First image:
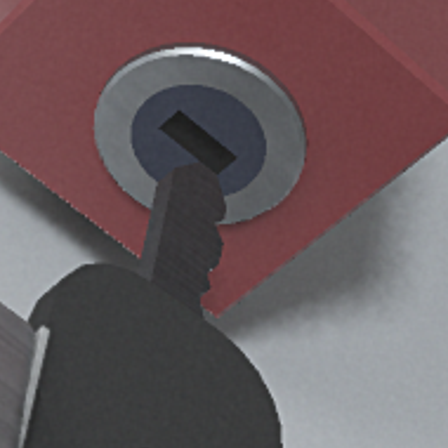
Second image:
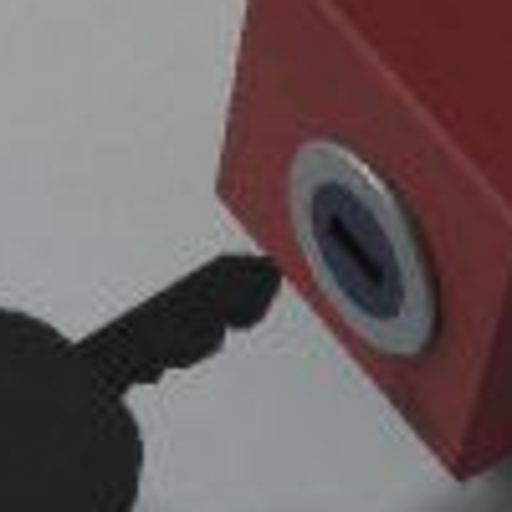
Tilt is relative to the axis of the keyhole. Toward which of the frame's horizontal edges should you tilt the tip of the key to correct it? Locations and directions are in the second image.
Toward the bottom edge
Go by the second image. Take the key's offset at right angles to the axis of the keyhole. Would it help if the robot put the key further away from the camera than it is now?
Yes
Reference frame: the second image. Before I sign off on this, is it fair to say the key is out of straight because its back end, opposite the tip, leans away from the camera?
No
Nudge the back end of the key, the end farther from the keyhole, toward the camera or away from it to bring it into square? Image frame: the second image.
Away from it
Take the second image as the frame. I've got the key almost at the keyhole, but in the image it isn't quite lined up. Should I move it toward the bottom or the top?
bottom
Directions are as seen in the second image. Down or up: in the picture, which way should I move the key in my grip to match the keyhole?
down
